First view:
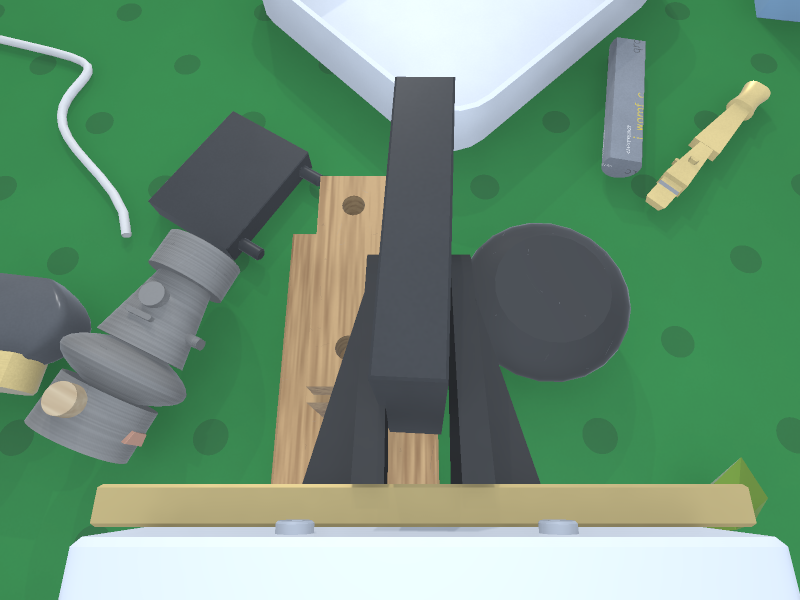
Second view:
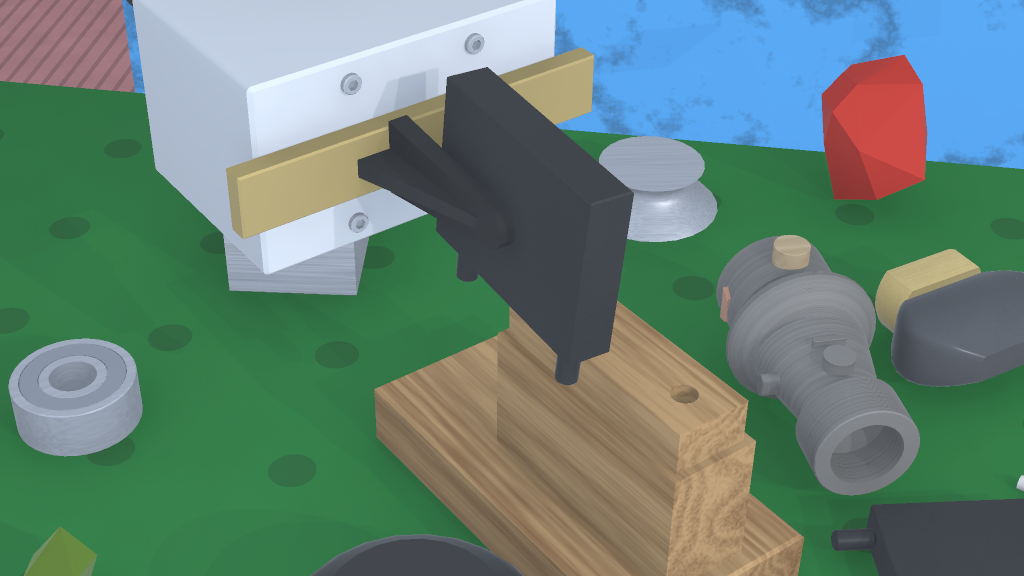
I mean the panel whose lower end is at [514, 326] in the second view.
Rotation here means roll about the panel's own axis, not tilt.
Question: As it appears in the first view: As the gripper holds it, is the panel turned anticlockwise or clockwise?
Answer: Clockwise
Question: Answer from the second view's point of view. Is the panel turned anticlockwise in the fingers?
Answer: No
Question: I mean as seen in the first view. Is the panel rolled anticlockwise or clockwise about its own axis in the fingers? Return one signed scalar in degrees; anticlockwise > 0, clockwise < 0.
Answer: -3
